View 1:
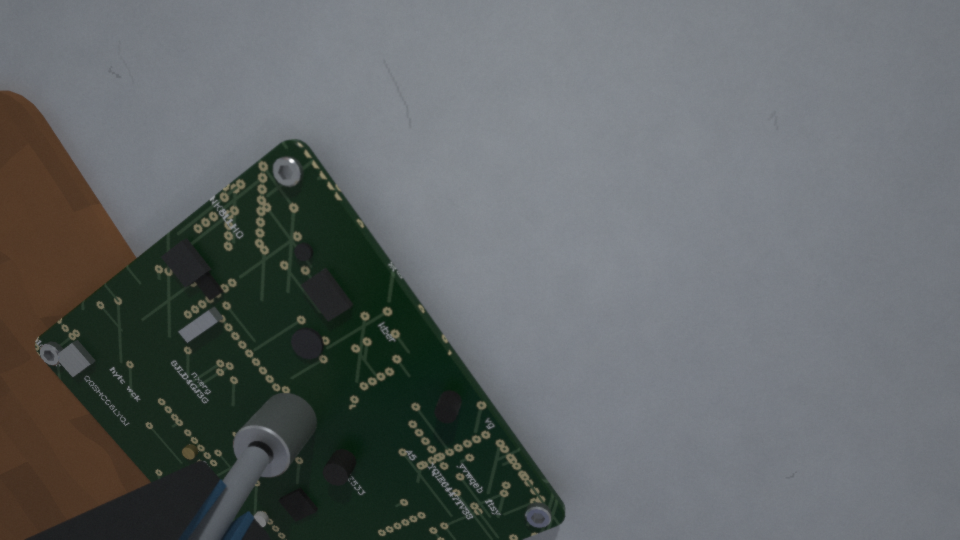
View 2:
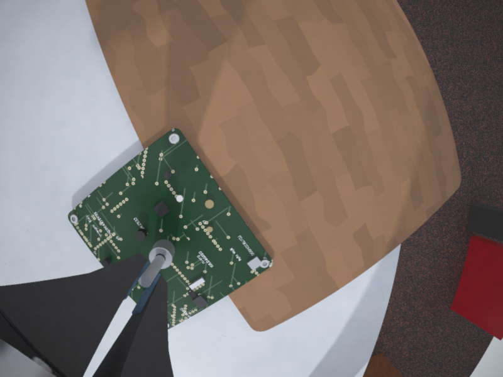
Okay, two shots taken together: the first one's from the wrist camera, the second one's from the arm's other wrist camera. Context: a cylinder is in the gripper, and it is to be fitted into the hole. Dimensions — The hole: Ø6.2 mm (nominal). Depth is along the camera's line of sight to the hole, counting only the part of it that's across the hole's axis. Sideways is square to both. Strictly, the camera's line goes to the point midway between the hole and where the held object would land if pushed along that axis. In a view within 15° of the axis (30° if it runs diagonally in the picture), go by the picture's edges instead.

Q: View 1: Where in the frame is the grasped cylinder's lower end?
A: [255, 457]

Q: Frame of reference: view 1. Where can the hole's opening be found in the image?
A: [260, 453]

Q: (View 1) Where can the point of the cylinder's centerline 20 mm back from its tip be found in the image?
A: [205, 533]

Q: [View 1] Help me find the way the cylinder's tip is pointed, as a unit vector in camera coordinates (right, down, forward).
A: [0.11, -0.39, 0.92]

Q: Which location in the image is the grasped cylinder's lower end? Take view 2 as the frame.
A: [159, 260]

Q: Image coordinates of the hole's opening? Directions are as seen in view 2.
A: [160, 258]

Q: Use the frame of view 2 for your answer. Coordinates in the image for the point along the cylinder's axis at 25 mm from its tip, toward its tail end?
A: [146, 279]

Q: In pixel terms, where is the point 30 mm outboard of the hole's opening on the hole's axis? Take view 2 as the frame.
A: [149, 285]

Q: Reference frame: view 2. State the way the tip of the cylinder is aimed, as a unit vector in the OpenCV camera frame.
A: [-0.08, -0.04, 1.00]

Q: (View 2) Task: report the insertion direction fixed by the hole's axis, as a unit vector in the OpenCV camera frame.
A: [-0.15, -0.10, 0.98]

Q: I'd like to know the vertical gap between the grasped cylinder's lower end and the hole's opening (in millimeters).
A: 2 mm

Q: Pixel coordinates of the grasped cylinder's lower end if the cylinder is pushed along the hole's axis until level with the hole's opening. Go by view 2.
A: [160, 258]

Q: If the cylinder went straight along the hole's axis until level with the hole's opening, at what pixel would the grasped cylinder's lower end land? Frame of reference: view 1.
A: [260, 452]

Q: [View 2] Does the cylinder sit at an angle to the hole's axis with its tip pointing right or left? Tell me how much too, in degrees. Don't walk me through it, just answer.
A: right, 5 degrees

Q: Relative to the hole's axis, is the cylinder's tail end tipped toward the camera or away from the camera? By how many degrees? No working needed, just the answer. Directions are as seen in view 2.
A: toward, 1 degree

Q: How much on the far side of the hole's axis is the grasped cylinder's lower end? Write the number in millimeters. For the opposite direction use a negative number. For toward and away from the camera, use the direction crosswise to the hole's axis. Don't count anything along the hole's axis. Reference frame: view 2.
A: 0

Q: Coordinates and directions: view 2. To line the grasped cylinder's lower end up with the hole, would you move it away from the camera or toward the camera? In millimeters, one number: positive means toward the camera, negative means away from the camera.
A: 0
